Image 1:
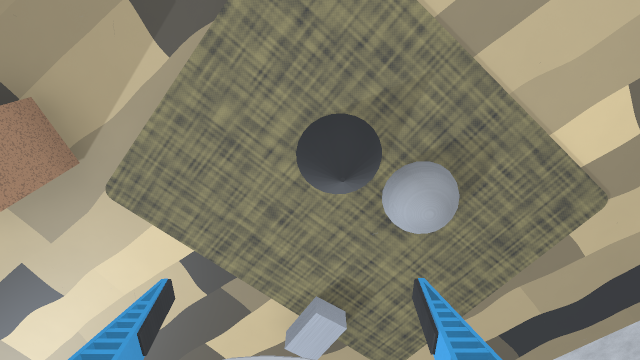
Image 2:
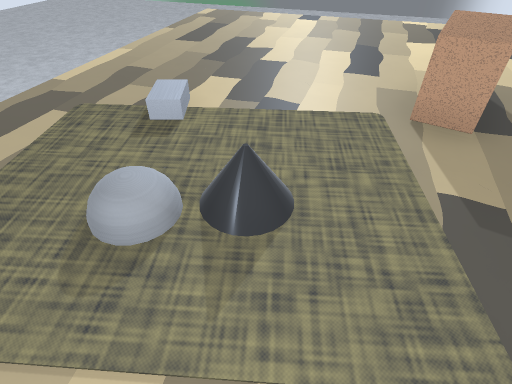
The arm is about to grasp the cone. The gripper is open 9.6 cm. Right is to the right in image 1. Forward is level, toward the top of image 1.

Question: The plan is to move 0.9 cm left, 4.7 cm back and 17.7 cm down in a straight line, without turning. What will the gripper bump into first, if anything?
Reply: The table
